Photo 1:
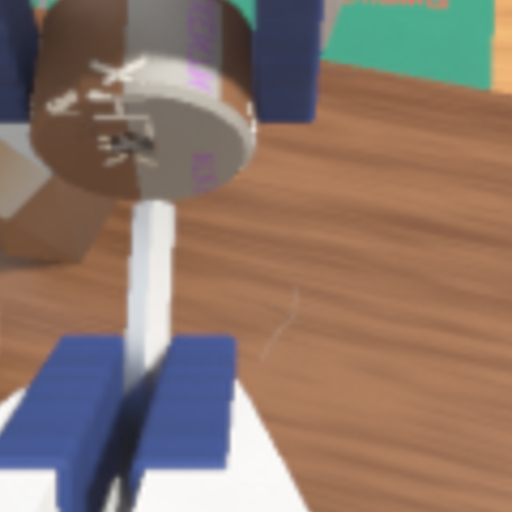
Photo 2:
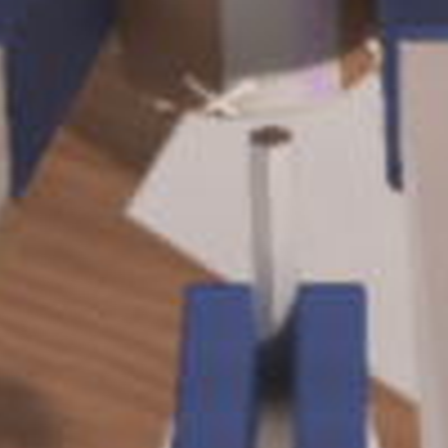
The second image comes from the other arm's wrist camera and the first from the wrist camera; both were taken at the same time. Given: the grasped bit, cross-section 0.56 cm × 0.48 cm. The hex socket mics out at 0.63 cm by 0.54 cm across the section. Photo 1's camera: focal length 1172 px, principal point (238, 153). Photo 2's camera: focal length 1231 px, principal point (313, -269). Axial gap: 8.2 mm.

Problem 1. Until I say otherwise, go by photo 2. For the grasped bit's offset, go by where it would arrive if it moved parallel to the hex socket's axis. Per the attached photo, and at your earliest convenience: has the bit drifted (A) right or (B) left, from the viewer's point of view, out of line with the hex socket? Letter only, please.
A
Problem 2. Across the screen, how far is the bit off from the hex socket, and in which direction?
3.3 mm to the right
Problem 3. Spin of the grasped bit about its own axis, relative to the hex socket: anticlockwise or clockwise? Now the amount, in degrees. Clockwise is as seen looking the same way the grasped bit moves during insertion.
Unclear from this view: somewhere between 24° clockwise and 19° anticlockwise. A closer look or another angle would help.
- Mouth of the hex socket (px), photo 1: (131, 147)
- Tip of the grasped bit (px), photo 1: (154, 207)
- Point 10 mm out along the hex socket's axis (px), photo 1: (127, 217)
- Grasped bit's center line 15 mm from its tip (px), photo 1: (149, 320)
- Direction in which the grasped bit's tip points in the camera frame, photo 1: [0.01, -0.86, 0.51]
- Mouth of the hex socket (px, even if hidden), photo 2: (237, 68)
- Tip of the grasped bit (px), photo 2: (270, 134)
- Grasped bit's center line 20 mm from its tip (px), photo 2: (275, 299)
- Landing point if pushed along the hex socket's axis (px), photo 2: (267, 64)
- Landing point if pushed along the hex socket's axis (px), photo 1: (157, 150)
